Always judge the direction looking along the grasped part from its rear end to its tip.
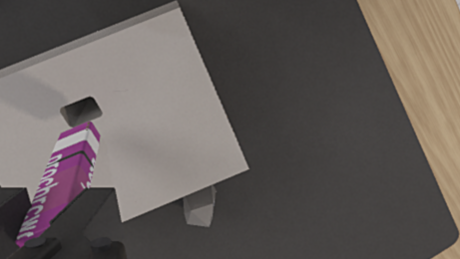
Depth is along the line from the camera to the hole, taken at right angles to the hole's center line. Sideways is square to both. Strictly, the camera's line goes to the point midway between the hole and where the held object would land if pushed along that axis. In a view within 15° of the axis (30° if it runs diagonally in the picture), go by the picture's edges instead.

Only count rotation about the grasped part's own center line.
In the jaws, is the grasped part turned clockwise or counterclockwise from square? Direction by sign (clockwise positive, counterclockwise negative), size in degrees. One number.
-18

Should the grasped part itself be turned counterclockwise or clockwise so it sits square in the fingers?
Clockwise
